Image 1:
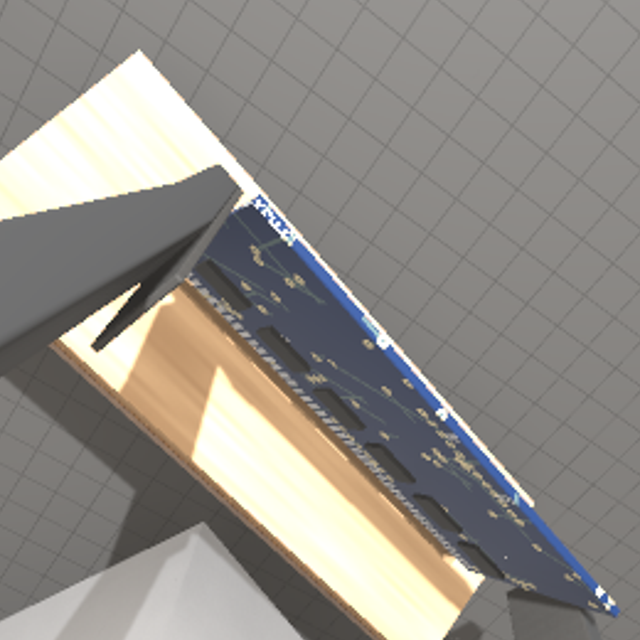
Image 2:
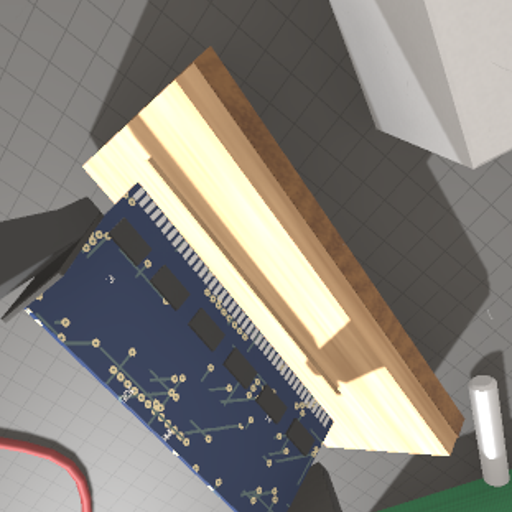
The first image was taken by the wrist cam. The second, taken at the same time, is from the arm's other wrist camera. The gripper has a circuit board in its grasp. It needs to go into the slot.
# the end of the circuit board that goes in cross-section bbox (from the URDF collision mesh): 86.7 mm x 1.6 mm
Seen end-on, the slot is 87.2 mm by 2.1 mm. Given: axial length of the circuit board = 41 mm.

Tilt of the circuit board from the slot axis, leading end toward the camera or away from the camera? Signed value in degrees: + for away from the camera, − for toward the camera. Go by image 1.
-1
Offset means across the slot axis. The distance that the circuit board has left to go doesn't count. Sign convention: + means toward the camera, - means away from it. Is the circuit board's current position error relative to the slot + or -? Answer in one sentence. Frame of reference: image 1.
The error is +.
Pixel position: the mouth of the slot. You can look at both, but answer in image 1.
(324,427)
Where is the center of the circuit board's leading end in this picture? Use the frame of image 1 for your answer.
(334,427)
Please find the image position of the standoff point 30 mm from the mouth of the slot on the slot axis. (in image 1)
(403,433)
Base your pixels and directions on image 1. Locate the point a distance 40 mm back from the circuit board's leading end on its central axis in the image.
(461,436)
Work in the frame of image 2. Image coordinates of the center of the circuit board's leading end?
(246,316)
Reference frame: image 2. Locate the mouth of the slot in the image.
(254,291)
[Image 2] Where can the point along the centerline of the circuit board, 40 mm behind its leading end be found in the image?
(161,436)
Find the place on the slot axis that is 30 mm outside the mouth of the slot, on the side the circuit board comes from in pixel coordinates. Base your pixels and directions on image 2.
(197,373)
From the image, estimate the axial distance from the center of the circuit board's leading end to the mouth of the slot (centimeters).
0.84 cm
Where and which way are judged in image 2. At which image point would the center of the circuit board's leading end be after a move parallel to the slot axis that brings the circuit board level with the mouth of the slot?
(260,294)
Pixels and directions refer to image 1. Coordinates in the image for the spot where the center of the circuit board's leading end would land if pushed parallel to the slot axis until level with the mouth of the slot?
(315,425)
